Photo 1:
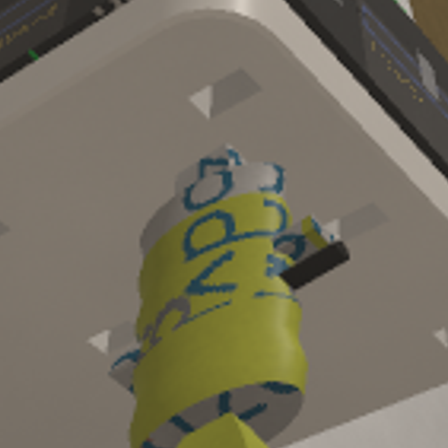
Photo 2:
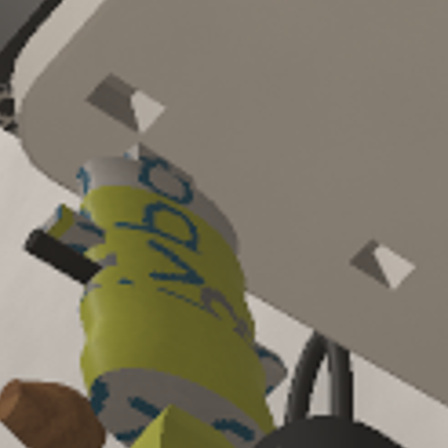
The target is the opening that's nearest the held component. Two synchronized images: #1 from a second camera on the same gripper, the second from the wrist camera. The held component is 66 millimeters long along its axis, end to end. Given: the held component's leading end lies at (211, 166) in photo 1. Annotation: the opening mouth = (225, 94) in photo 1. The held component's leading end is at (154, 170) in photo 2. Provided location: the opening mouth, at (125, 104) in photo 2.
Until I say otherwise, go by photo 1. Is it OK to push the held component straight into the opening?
No. Tilt the held component's tail end 3° to the left and 6° away from the viewer, pivoting on its tip. Move the held component 1.2 mm to the right and 1.1 mm toward the viewer. Then slide it straight in.
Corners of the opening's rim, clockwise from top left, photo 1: (187, 98), (241, 67), (263, 89), (209, 119)
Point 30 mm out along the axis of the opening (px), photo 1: (216, 292)
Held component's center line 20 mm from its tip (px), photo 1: (214, 296)
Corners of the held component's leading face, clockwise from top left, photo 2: (136, 139), (193, 176), (170, 200), (114, 164)
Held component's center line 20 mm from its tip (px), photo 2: (168, 296)
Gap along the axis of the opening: 11.4 mm
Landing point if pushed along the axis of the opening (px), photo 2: (136, 110)
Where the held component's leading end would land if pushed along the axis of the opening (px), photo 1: (215, 100)

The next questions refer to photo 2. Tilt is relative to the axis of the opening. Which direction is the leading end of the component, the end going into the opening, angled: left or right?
right

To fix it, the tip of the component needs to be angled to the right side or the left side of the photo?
It needs to be angled to the left side.
